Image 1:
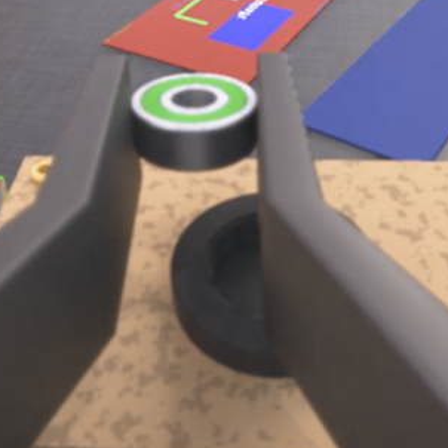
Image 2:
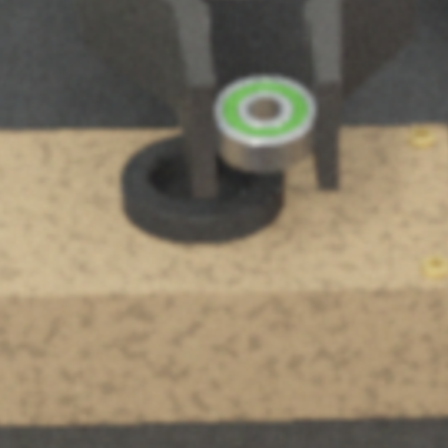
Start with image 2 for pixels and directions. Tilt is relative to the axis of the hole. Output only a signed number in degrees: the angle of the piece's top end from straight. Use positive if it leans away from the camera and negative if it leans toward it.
-9

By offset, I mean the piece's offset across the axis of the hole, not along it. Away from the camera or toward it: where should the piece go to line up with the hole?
Away from it

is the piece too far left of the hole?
no

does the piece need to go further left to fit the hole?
yes

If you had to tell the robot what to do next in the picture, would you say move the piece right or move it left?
I'd say move it left.
